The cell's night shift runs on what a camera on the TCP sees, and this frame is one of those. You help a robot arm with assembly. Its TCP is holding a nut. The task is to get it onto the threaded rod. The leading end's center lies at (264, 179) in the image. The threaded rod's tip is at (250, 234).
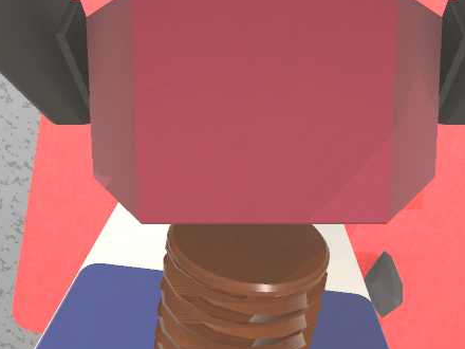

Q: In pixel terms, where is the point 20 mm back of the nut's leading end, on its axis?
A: (264, 21)
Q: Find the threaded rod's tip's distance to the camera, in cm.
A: 6.7 cm
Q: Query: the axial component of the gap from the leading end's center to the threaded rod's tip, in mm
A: 9.8 mm
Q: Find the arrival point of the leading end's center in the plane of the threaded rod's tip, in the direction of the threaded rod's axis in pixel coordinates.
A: (252, 243)
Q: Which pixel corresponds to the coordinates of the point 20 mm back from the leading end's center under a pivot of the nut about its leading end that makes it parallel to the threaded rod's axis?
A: (291, 23)
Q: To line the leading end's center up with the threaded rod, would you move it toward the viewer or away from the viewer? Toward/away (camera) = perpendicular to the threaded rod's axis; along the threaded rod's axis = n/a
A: away
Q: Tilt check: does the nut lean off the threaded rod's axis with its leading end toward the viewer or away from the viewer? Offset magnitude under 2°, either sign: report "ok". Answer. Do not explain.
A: toward
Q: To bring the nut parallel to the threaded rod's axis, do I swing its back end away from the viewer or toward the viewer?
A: toward
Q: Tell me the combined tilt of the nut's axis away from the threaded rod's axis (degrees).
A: 16°
